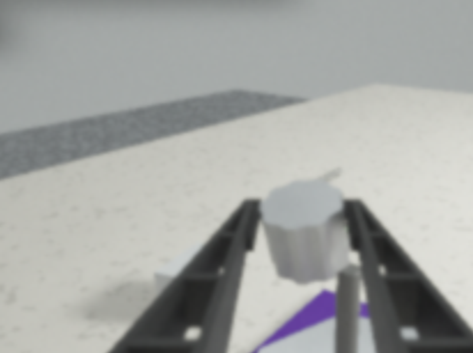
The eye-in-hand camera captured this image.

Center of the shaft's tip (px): (349, 268)
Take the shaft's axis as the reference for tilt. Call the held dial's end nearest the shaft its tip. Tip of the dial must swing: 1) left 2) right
1
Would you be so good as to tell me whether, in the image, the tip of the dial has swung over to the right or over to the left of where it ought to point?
It has swung 8° over to the right.
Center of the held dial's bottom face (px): (311, 257)
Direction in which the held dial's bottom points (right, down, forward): [0.15, 0.82, 0.55]
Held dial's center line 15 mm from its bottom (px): (304, 220)
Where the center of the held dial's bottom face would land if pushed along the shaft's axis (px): (311, 272)
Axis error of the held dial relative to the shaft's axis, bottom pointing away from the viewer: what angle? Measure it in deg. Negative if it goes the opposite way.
+13
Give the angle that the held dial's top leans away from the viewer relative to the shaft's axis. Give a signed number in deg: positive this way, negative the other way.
-13
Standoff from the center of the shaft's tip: 0.006 m
